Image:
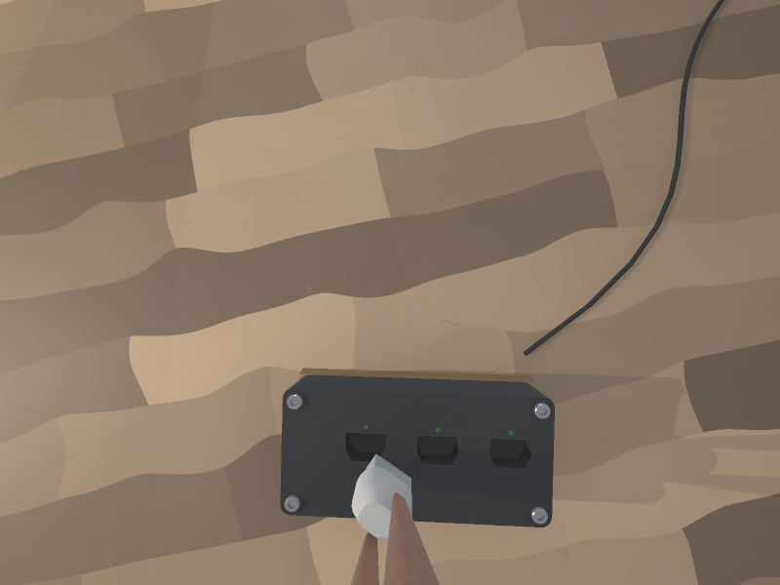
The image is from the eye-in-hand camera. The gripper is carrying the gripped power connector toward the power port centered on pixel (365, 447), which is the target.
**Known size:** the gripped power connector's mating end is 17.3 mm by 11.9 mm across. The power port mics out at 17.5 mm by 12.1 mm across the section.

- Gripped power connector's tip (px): (385, 477)
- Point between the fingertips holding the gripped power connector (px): (385, 515)
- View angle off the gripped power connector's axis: 29°
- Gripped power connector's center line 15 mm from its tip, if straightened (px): (383, 496)
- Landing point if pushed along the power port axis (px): (386, 468)
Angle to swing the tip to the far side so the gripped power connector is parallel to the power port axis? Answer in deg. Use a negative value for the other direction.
+3
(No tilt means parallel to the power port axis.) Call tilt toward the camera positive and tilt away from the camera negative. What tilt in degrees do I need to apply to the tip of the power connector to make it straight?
-3°
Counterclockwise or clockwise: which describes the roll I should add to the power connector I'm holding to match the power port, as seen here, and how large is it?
Counterclockwise, 33°.
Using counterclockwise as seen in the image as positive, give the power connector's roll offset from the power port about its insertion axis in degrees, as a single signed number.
-33
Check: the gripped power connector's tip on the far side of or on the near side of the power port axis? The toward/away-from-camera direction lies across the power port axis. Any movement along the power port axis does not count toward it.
Far side
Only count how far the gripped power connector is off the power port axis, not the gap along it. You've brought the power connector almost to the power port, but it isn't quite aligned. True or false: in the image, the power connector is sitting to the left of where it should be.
False
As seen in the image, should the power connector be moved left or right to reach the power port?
Left
